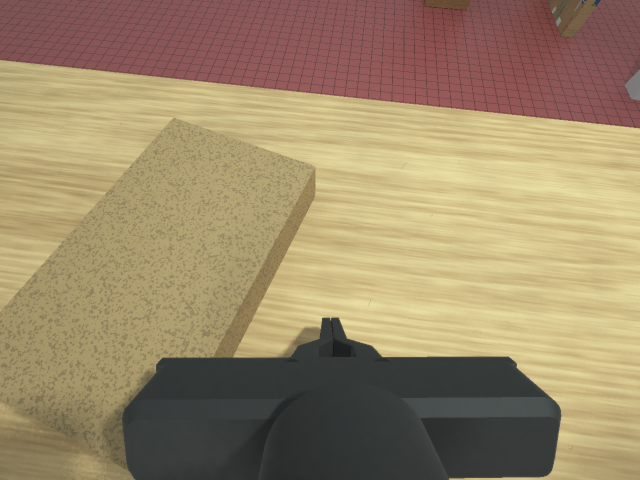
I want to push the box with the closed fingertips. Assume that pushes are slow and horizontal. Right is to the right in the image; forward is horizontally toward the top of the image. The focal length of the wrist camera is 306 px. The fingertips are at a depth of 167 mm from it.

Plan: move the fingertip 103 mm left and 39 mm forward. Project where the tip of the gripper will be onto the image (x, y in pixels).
(157, 259)

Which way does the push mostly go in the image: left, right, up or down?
left

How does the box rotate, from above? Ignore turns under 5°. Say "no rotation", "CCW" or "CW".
no rotation

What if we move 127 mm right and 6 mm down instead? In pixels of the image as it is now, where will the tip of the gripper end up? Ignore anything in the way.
(551, 330)
